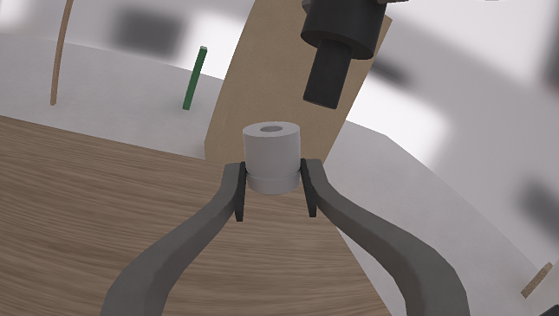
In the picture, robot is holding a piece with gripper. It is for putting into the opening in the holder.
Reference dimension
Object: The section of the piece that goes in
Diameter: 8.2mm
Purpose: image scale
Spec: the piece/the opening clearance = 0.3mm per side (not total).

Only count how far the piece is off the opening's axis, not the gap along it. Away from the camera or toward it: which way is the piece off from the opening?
toward
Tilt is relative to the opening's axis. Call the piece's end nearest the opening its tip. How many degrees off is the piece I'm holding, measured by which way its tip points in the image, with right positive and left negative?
-18°
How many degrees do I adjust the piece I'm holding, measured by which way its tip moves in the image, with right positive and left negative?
18°
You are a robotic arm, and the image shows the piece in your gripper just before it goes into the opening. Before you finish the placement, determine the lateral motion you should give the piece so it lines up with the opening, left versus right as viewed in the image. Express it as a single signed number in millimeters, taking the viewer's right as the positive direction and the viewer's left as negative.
-14.0 mm
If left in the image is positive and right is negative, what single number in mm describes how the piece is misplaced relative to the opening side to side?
-14.0 mm
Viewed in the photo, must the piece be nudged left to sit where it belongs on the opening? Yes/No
Yes
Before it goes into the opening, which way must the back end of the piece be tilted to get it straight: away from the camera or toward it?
The back end must be tilted 12° toward the camera.
